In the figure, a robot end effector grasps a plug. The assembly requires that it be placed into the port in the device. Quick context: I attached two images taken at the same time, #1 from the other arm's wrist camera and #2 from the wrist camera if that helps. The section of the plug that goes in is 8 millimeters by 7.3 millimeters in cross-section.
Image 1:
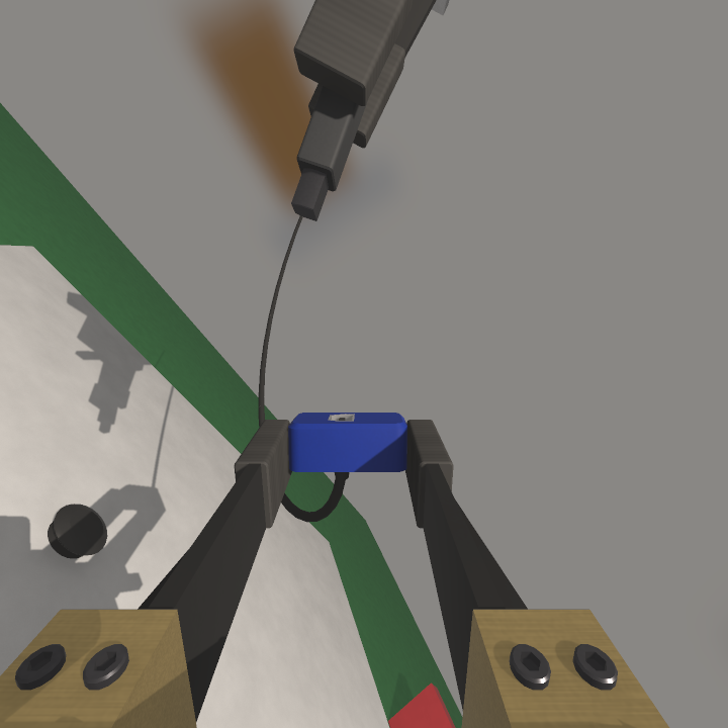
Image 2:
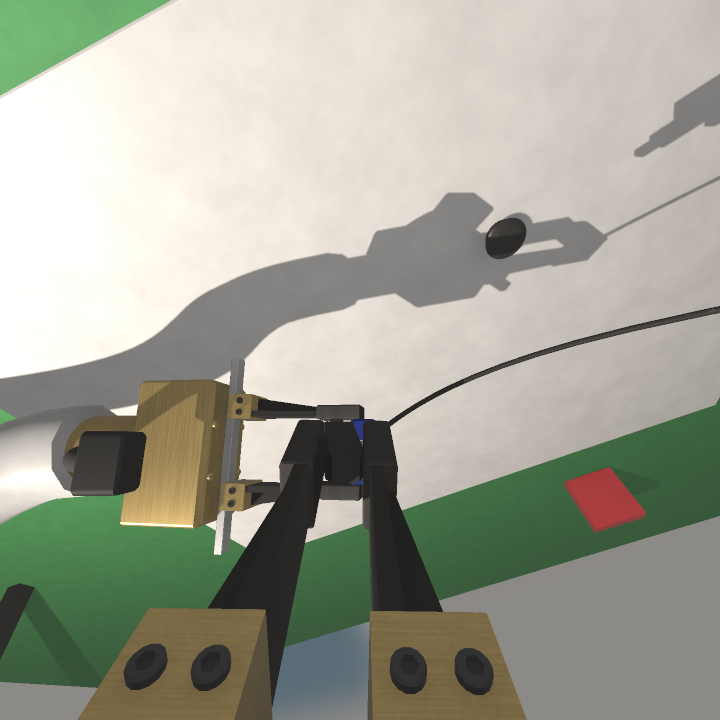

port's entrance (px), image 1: (341, 417)
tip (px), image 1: (303, 212)
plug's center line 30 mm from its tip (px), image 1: (335, 123)
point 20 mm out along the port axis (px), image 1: (341, 363)
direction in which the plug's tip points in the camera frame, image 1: [-0.33, 0.94, -0.04]
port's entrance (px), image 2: (363, 447)
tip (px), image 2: (336, 426)
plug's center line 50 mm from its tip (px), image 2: (345, 469)
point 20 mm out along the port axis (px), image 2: (363, 447)
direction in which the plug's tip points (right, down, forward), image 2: [-0.13, -0.10, 0.99]
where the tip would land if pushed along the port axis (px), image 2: (342, 430)
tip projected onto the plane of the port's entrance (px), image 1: (307, 427)
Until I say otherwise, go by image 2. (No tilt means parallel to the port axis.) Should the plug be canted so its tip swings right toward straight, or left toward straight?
Right
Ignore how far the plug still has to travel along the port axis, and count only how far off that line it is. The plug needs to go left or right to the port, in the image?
Right
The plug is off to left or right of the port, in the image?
Left
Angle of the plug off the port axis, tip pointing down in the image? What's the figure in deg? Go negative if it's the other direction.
-19
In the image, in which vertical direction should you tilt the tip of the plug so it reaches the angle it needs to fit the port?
Down
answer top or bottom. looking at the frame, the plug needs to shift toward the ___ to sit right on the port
bottom
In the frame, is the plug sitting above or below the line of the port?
Above
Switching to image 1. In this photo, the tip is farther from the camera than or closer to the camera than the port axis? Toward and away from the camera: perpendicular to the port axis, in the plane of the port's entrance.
closer
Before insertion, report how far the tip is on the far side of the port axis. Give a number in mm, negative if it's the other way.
-12
